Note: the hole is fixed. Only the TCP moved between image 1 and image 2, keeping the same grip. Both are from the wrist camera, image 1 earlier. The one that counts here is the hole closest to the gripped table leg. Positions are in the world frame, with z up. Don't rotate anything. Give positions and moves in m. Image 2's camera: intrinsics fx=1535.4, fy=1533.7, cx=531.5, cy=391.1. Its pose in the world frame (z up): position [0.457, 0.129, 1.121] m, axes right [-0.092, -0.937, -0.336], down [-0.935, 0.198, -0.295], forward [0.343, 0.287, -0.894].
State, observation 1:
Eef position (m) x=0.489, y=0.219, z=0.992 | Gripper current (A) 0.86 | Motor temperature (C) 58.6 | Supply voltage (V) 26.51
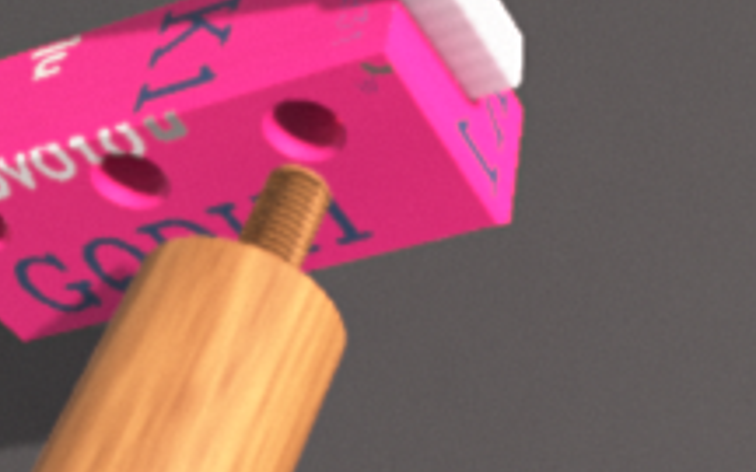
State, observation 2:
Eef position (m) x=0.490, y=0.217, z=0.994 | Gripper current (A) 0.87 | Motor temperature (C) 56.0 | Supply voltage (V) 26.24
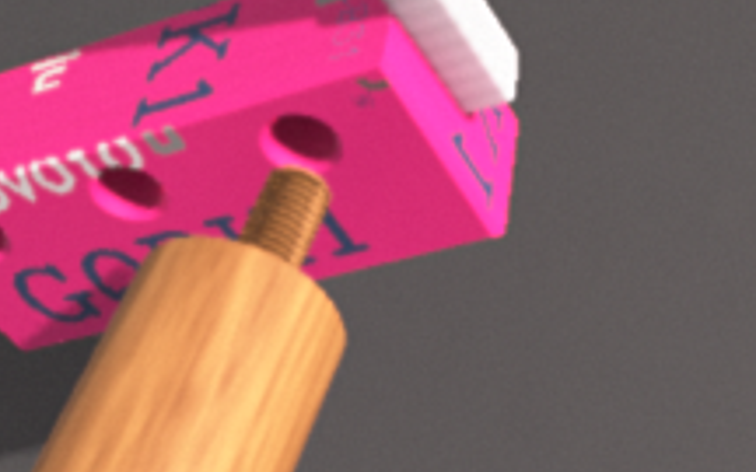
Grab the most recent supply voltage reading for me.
26.24 V
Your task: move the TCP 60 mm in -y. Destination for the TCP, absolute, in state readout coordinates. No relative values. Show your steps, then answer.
Now at x=0.490, y=0.217, z=0.994
Move by x=0.000, y=-0.060, z=0.000
x: 0.490 + 0.000 = 0.490
y: 0.217 - 0.060 = 0.157
z: 0.994 + 0.000 = 0.994
=> x=0.490, y=0.157, z=0.994
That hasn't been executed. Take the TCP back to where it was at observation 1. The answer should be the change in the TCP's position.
x=-0.001, y=0.002, z=-0.002
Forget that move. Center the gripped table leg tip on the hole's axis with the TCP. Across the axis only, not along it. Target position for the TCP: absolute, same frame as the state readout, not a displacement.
x=0.490, y=0.219, z=0.993
